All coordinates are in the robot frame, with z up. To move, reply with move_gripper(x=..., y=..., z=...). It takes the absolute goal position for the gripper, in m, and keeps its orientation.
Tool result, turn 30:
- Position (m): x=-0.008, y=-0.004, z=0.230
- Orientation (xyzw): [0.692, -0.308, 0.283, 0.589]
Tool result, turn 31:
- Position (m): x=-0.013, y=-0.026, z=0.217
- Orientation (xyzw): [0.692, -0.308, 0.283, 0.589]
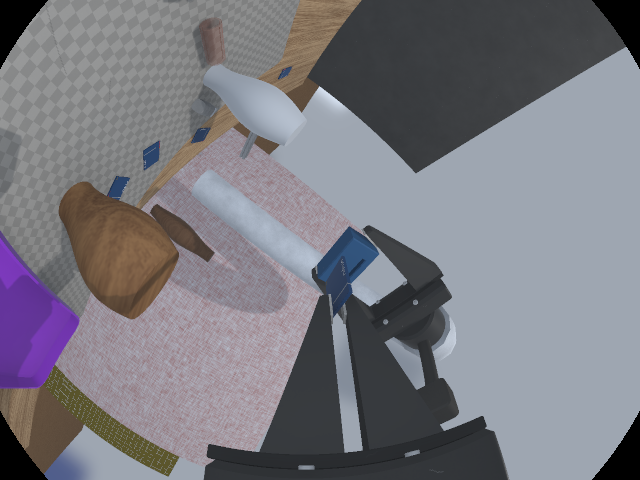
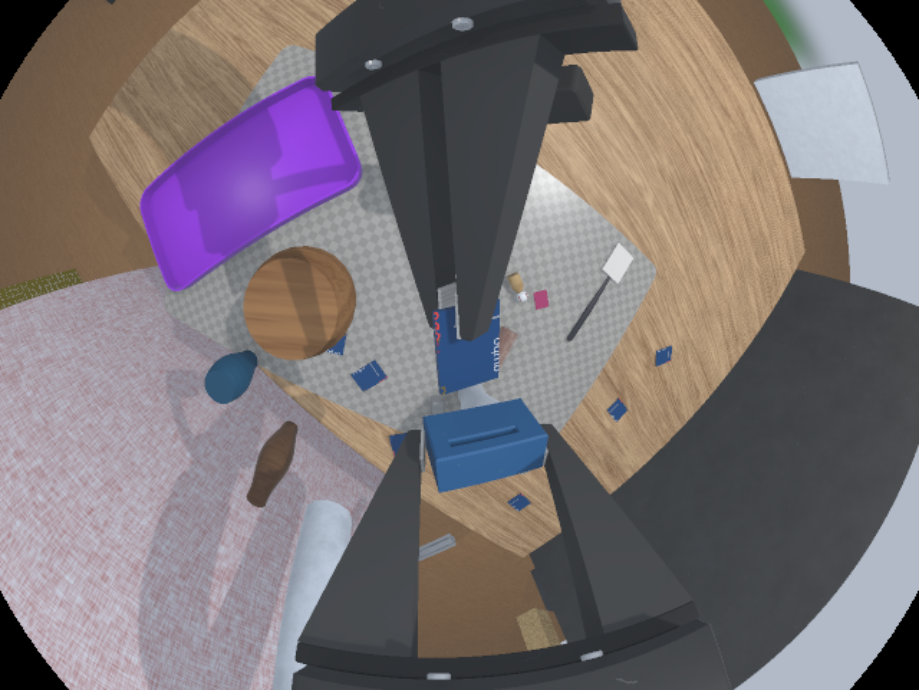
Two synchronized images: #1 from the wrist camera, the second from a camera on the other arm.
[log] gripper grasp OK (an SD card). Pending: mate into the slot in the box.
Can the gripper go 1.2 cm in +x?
move_gripper(x=-0.001, y=-0.026, z=0.217)
